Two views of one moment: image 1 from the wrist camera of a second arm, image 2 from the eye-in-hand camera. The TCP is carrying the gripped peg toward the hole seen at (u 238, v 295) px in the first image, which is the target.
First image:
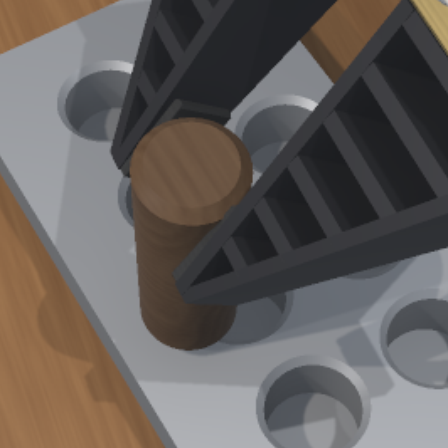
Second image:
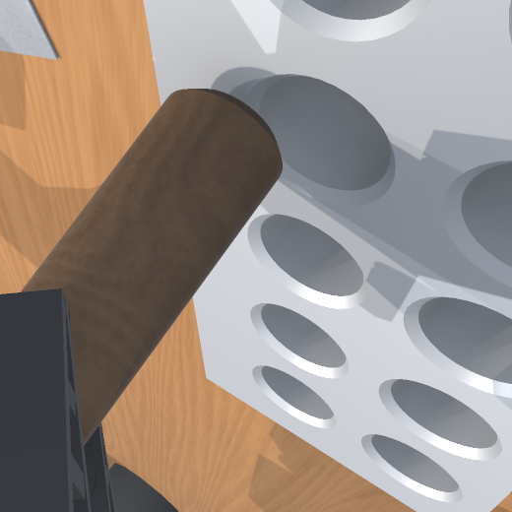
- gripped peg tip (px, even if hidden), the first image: (188, 309)
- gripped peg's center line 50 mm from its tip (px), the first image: (191, 189)
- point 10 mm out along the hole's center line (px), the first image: (236, 271)
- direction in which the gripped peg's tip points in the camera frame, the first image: [-0.08, 0.36, 0.93]
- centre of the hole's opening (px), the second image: (314, 144)
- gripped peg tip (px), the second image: (229, 128)
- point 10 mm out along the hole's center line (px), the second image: (270, 196)
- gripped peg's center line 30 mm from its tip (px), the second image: (102, 299)
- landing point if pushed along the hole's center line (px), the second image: (244, 111)
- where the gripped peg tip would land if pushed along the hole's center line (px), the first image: (189, 317)
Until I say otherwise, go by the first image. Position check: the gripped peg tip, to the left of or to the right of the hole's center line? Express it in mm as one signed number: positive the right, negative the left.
-10.3
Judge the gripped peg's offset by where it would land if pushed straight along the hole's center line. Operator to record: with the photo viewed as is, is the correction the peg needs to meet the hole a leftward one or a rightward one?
Rightward
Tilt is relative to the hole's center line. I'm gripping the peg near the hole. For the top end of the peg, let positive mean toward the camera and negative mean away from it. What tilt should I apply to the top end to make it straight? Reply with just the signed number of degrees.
-5.3
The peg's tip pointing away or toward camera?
away
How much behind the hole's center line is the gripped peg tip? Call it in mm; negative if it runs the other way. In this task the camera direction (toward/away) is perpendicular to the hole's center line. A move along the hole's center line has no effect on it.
-3.7
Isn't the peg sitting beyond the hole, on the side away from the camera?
No
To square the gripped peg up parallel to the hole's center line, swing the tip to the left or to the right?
right
